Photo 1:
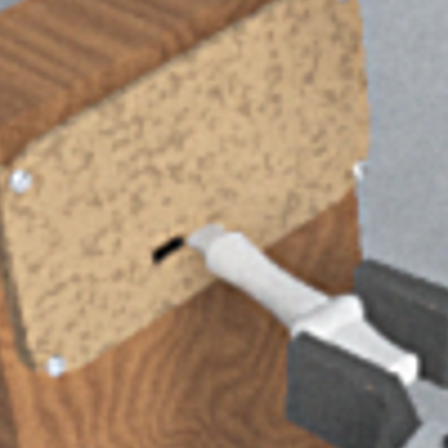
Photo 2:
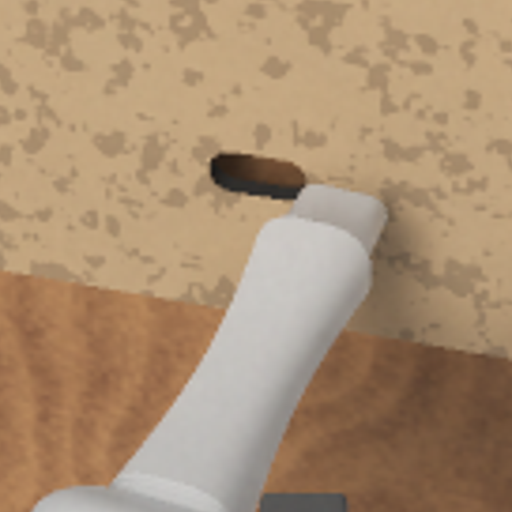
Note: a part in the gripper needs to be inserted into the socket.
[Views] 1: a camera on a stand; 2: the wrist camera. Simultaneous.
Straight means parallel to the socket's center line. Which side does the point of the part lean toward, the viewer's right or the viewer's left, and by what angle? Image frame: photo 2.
The viewer's right, 6°

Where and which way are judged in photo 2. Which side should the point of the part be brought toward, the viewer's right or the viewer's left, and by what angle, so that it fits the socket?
The viewer's left, 6°

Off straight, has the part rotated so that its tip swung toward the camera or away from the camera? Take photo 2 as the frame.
Toward the camera

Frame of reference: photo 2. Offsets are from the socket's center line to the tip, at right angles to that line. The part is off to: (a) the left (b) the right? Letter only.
b

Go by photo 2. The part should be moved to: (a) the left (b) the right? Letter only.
a
